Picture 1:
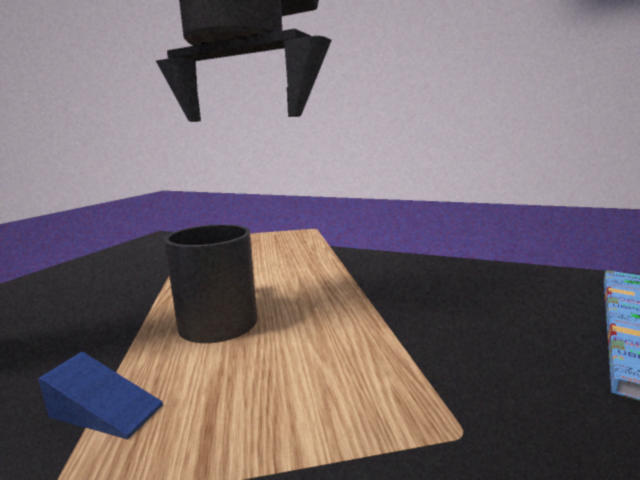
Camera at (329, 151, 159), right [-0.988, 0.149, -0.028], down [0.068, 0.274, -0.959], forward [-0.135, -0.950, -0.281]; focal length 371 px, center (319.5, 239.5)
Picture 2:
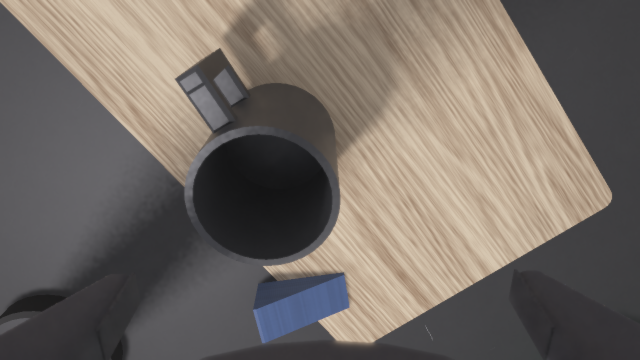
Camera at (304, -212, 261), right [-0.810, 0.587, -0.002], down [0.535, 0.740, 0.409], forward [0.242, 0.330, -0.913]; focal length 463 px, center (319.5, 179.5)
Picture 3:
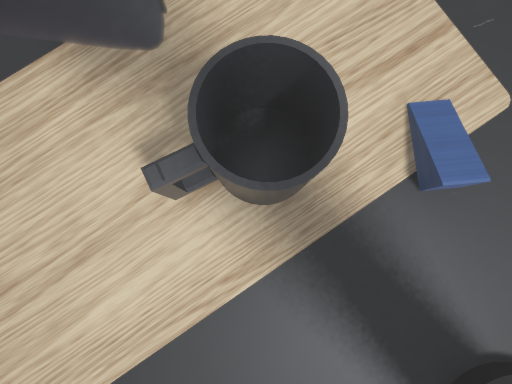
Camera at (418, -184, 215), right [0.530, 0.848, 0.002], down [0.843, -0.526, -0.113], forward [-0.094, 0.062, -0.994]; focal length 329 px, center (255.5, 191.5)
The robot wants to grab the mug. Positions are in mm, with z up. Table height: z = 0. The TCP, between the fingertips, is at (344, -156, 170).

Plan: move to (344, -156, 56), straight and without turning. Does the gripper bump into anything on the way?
Yes.

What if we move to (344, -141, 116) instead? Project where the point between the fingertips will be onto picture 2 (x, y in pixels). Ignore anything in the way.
(347, 221)

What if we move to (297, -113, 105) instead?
(493, 194)
